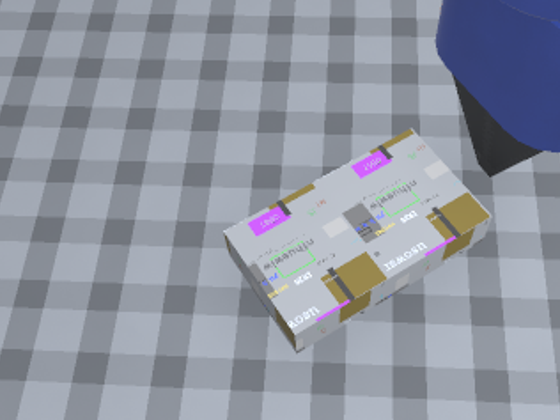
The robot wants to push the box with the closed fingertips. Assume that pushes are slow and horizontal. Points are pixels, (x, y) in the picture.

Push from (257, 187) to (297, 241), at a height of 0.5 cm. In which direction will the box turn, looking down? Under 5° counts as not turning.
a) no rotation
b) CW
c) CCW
c
